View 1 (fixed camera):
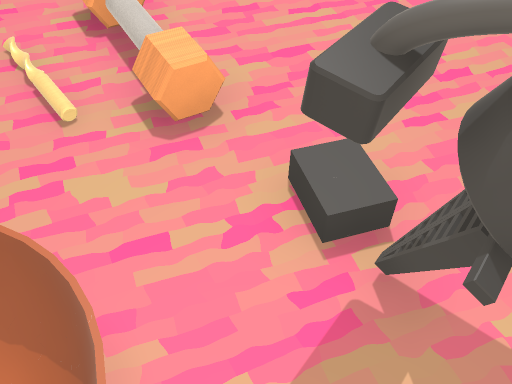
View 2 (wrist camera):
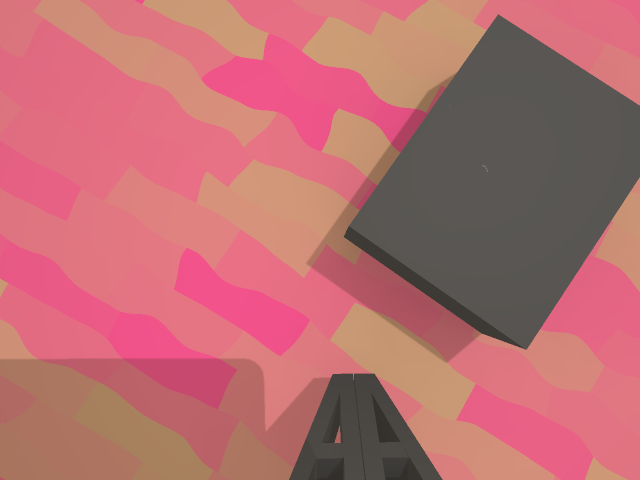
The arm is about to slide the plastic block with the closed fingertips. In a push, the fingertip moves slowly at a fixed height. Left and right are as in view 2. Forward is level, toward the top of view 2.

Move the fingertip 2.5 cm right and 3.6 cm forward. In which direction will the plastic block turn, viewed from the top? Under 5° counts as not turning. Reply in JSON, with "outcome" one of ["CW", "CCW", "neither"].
{"outcome": "neither"}

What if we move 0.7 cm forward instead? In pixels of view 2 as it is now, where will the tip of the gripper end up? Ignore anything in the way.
(353, 356)

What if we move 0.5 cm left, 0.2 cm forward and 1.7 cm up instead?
(334, 400)

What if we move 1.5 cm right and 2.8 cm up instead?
(452, 434)
